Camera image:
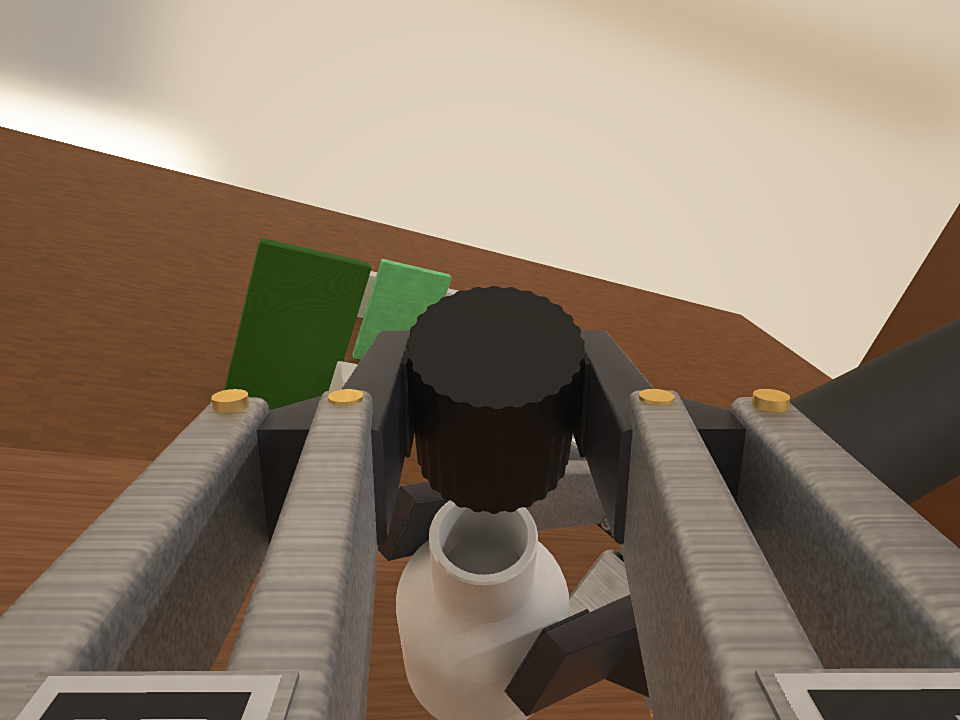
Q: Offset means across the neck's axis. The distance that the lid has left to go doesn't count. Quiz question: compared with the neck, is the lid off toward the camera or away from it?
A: Away from it

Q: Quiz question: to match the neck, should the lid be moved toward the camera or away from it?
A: Toward it

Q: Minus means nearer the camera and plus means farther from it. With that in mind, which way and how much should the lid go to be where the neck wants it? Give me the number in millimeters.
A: -6 mm

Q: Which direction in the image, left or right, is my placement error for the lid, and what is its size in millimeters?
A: Right, 2 mm

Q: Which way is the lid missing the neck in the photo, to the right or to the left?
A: It's missing it to the right.
